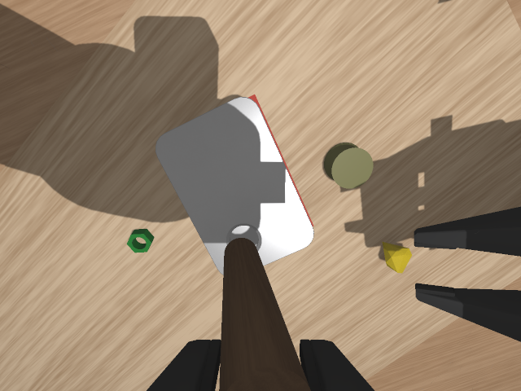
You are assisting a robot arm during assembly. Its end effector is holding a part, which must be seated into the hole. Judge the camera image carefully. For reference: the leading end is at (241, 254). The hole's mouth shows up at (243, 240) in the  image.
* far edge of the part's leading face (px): (238, 270)
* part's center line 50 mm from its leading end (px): (248, 299)
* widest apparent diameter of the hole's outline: 29 px
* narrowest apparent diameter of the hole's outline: 28 px
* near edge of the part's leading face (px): (243, 237)
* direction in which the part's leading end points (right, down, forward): [-0.12, -0.09, 0.99]
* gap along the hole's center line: 29 mm
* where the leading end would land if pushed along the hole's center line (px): (244, 235)
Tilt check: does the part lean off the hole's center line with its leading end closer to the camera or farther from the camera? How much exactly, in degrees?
farther, 7 degrees
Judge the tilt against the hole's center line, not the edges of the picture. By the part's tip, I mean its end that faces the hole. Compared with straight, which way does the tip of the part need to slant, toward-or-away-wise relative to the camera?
Toward the camera
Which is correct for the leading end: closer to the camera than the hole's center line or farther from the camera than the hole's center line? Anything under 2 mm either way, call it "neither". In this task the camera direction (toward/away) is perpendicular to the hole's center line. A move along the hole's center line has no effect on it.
closer
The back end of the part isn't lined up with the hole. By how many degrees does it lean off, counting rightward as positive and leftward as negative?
+6°
